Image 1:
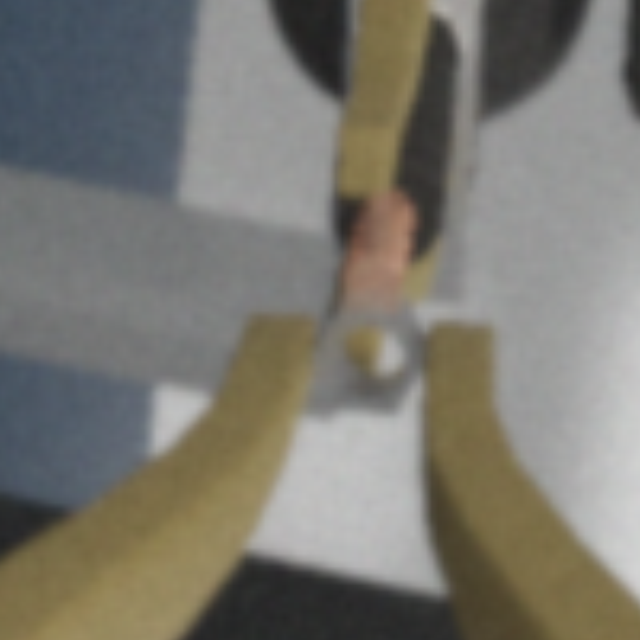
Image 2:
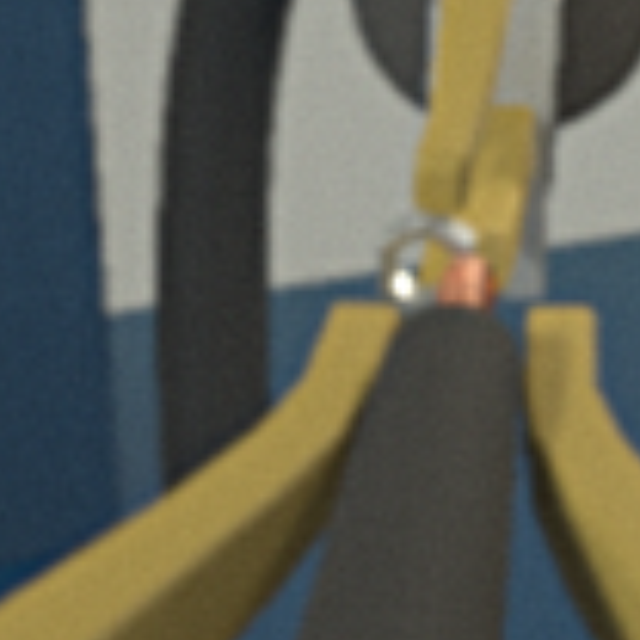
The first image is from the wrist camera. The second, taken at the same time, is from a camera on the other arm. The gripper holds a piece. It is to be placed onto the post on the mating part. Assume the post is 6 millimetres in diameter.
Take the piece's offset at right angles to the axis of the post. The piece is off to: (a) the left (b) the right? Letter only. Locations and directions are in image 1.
b
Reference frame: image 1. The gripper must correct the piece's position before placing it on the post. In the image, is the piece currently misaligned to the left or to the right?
To the right
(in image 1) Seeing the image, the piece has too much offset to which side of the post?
The right
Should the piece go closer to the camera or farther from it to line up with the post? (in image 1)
Closer
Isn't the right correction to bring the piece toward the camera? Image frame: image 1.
Yes
